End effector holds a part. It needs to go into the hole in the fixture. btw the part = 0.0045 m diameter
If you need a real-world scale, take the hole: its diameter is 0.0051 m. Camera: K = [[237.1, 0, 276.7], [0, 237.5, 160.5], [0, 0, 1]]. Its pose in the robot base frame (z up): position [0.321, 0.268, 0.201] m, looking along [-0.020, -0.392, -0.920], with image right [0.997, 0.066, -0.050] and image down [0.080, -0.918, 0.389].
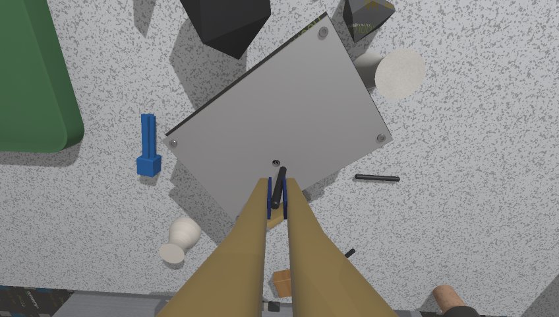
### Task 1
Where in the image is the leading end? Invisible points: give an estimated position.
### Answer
x=283, y=169
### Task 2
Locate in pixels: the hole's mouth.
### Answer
x=276, y=163
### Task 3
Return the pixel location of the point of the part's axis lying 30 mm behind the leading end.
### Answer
x=277, y=195
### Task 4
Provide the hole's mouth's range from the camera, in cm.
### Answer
15.1 cm
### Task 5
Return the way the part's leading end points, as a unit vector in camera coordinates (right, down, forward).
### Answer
[0.13, -0.41, 0.90]
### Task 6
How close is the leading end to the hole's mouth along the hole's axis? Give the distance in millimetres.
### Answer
3.6 mm
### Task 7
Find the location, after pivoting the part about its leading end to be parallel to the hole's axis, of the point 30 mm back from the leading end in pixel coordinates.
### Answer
x=281, y=194
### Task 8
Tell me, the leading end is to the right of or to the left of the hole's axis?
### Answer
right
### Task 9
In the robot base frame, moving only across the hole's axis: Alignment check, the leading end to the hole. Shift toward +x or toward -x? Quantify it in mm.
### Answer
-x, 4.8 mm
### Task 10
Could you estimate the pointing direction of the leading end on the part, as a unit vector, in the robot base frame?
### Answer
[0.08, 0.03, -1.00]
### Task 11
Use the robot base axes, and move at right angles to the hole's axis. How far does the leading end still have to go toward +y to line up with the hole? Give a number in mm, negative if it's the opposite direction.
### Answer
+2.0
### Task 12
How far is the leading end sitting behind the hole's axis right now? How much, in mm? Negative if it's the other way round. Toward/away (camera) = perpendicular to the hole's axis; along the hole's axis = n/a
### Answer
+1.9
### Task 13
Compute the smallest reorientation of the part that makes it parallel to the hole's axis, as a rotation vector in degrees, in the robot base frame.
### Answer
[-2, 4, 0]
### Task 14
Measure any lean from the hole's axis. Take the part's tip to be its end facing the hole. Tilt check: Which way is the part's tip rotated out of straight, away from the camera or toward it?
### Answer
The tip is rotated 2° toward the camera.
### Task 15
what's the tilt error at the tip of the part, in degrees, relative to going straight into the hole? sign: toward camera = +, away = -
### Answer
+2°
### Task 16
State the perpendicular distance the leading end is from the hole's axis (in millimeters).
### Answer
5.2 mm
